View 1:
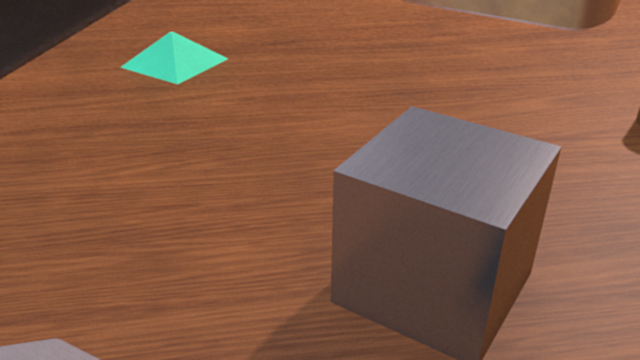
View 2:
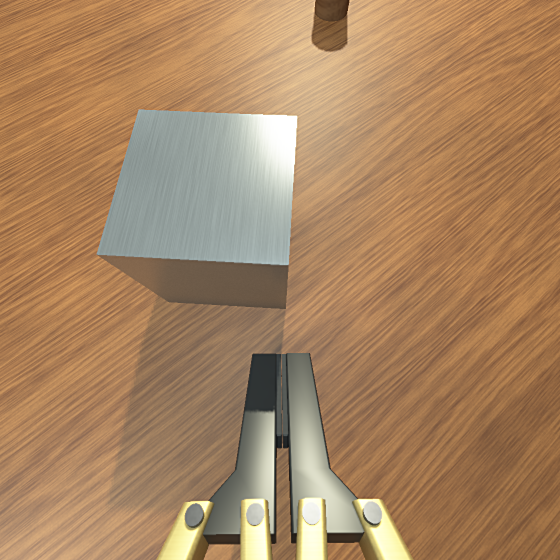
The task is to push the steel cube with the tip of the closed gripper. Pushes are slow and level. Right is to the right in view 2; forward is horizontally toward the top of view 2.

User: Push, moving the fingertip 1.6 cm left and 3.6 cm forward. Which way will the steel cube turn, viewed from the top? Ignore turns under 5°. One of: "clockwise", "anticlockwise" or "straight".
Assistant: straight
